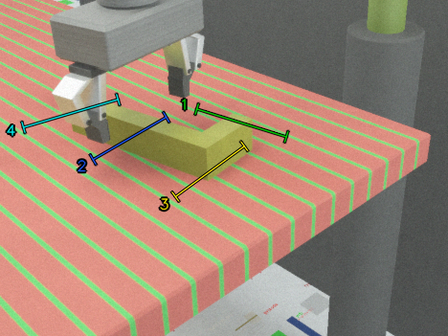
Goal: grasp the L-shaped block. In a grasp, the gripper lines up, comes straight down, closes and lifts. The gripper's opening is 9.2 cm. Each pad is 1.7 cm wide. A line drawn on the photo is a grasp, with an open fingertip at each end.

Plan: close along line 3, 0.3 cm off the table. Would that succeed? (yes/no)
no
